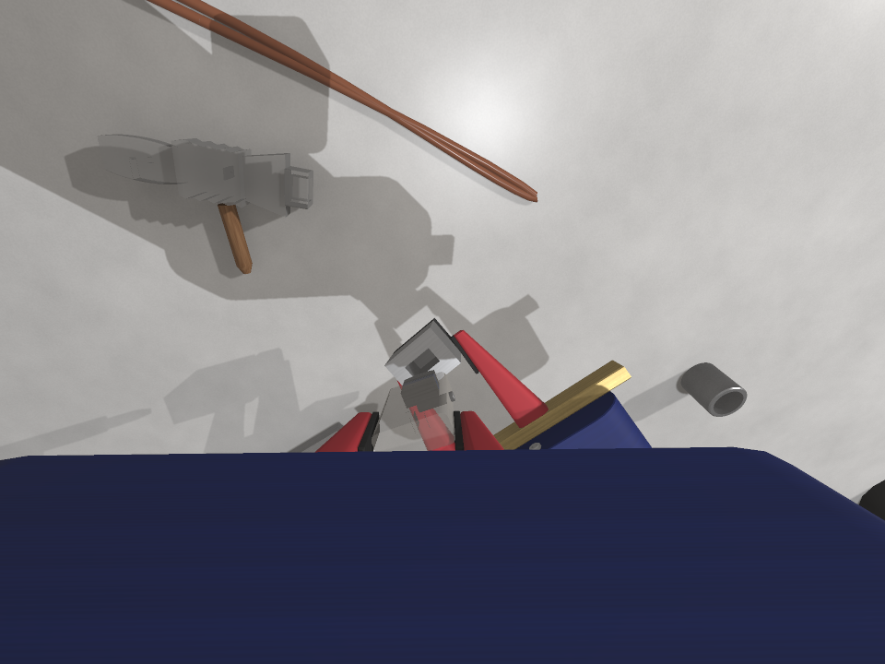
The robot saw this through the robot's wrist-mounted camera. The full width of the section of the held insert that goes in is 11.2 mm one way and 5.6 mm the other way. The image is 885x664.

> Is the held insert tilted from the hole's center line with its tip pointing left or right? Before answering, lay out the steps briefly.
Tip at (422,376)
30 mm back along its center line: (417,411)
If it were straight, that would be at (411,410)
The difference has a component of 6.2 px right
At about 3.46 px/mm, that's 6.2 / 3.46 = 1.8 mm
Its tail end leans asin(1.8 / 30) = 3° that way, so its tip points left
=> left
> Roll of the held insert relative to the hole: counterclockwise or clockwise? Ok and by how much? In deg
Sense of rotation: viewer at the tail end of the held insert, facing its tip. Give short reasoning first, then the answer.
Across its tip, its midline runs from (415,379) to (430,374)
Matched to the hole, that would run from (416,381) to (428,372)
So it's rolled about 21° clockwise
=> clockwise, 21°
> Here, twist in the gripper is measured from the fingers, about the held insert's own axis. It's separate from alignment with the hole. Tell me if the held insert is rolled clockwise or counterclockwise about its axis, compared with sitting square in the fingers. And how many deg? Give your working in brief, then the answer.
Across its tip, its midline runs from (415,379) to (430,374)
Square in the fingers, that would run from (414,377) to (430,376)
So it's rolled about 19° counterclockwise
=> counterclockwise, 19°
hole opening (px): (422,364)
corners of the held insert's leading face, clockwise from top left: (413,375), (428,370), (431,377), (416,382)
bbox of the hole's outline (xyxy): [404, 348, 439, 380]
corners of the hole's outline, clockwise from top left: (404,367), (428,348), (439,361), (416,380)
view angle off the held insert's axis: 19°
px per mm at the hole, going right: 2.5
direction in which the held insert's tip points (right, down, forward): [0.00, -0.21, 0.98]
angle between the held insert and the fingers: 0°
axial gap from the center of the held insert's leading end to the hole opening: 10.9 mm
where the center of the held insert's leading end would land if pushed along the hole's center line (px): (425,368)
